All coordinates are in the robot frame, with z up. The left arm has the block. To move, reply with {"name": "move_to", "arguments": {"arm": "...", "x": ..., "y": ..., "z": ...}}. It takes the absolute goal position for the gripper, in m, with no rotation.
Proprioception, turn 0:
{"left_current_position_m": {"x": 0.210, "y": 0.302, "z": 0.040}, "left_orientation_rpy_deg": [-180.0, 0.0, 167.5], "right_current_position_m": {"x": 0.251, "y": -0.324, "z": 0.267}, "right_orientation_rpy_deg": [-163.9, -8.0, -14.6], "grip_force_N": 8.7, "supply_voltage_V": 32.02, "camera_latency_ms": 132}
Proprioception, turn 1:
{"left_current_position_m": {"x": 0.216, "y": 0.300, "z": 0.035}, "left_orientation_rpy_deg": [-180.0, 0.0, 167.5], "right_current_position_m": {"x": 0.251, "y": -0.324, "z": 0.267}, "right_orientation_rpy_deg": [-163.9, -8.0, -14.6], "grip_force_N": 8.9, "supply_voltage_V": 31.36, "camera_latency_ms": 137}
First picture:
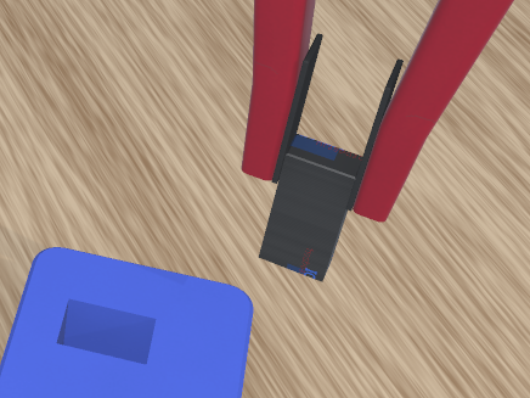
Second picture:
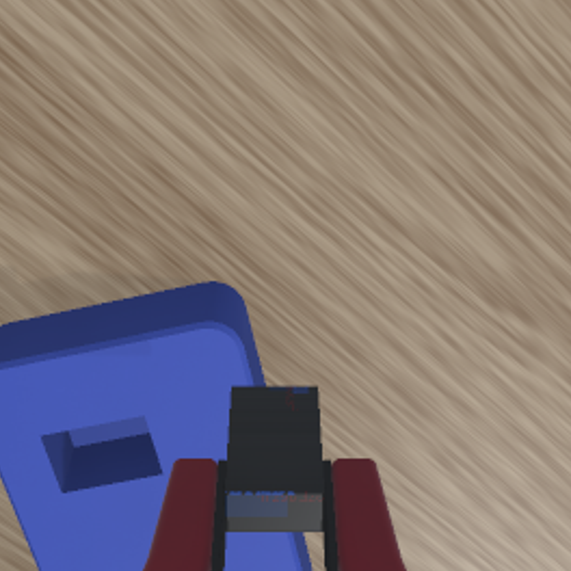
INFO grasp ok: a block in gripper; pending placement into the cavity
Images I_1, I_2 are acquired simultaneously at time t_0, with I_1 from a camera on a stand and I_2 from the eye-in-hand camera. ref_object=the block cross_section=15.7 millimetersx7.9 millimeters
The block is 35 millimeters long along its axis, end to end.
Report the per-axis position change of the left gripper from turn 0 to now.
{"x": 0.006, "y": -0.002, "z": -0.005}
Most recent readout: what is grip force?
8.9 N
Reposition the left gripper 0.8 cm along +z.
{"name": "move_to", "arguments": {"arm": "left", "x": 0.216, "y": 0.300, "z": 0.043}}
